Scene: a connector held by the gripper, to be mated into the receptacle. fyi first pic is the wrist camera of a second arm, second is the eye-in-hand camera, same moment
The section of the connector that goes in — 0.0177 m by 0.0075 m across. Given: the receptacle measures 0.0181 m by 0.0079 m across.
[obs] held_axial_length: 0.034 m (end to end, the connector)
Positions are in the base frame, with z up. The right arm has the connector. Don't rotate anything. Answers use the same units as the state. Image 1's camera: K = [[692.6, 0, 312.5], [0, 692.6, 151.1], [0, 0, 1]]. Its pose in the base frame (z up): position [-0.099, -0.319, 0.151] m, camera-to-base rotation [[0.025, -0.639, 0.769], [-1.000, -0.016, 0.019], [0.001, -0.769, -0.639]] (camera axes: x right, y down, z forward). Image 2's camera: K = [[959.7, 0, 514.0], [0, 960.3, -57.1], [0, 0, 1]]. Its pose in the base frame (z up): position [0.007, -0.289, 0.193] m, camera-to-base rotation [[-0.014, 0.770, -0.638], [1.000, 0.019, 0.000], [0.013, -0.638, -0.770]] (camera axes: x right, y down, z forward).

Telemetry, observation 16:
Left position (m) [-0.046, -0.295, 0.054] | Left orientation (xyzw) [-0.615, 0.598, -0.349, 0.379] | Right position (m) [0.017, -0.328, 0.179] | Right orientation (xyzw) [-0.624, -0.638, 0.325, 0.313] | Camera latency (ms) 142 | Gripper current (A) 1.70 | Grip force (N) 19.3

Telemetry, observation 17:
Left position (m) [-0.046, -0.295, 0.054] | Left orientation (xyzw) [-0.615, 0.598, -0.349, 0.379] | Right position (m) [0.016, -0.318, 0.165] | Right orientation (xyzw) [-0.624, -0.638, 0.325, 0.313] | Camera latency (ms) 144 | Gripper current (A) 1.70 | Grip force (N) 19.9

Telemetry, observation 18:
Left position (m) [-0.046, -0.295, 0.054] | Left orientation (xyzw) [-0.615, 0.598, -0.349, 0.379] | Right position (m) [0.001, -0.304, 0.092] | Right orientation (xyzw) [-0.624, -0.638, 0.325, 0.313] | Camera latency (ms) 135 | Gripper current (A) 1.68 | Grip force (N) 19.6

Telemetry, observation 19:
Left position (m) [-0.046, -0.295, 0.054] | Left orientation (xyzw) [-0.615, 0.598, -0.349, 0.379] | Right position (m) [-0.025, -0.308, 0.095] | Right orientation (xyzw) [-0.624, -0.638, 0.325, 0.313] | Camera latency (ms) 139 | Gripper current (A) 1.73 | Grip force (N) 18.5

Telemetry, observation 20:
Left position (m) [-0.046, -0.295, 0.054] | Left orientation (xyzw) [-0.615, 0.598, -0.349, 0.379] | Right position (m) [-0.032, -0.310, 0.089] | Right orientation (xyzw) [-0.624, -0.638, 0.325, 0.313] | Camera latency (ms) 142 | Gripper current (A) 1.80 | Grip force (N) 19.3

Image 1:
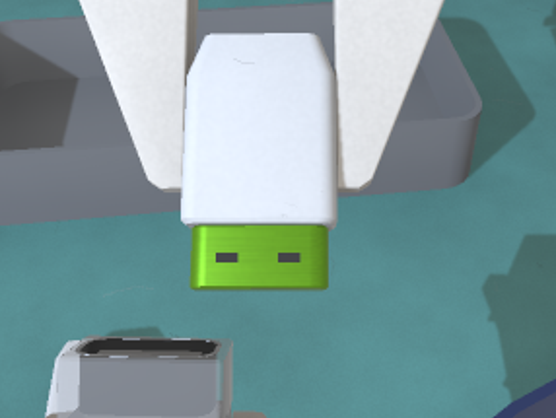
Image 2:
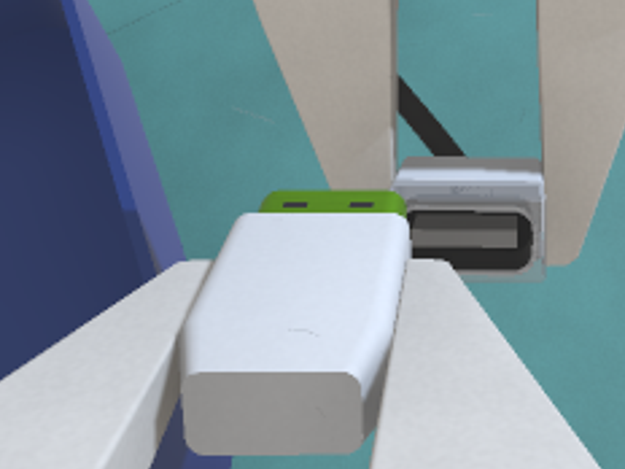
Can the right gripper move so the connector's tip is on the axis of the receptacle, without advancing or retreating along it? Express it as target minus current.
[0.004, 0.015, -0.004]

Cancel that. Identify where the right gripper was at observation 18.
[0.001, -0.304, 0.092]

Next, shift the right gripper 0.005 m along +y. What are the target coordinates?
[-0.032, -0.305, 0.089]
